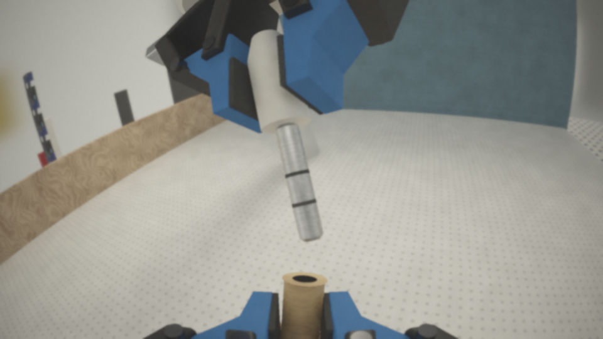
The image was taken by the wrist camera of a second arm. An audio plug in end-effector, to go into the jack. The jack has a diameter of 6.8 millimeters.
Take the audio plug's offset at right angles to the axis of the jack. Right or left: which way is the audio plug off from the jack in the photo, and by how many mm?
Right, 1.2 mm

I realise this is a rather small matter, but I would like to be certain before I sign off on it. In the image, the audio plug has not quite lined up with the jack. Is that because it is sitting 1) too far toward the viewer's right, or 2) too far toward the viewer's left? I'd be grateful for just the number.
1

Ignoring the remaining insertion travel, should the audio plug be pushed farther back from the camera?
Yes.

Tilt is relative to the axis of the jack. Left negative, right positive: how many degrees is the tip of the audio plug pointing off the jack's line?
17°
